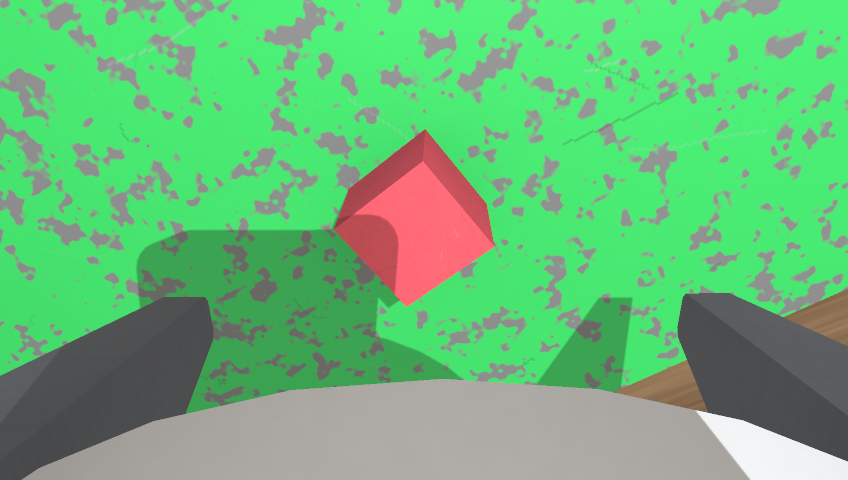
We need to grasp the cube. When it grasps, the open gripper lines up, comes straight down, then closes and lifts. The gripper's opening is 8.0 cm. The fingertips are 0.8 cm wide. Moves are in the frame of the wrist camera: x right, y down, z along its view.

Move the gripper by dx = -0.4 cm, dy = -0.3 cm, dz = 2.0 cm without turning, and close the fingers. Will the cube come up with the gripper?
No
